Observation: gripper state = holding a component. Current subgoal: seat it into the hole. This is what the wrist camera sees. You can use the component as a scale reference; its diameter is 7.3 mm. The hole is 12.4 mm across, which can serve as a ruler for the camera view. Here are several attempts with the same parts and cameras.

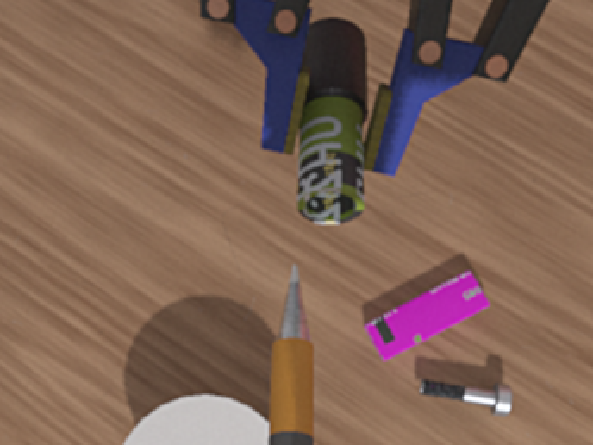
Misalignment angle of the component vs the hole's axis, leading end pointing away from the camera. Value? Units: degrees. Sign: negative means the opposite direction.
5
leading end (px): (295, 265)
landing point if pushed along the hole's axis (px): (298, 143)

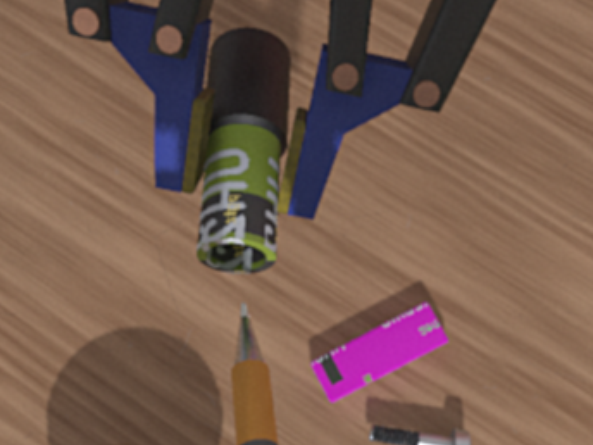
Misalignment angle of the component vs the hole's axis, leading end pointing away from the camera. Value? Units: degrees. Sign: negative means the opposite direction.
19
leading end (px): (243, 303)
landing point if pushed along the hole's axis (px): (245, 270)

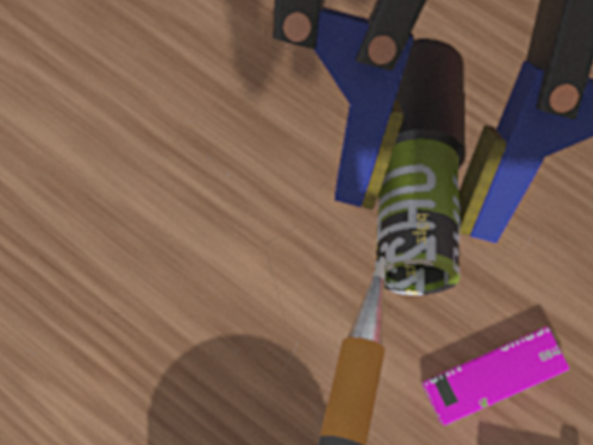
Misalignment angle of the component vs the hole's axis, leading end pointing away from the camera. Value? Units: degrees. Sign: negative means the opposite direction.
2
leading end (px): (382, 258)
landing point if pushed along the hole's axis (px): (383, 245)

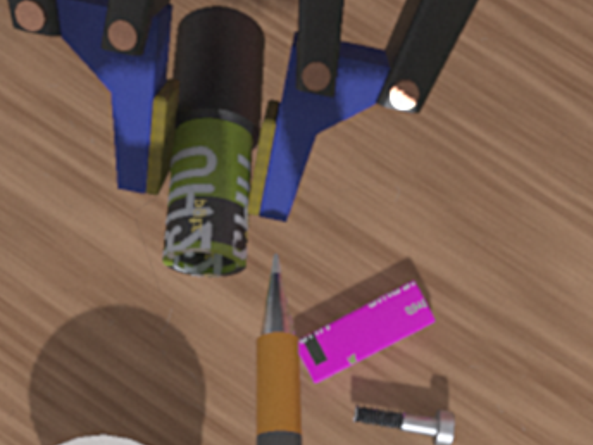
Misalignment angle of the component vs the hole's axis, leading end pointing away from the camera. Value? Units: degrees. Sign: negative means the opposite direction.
9
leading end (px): (275, 254)
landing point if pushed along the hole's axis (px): (275, 253)
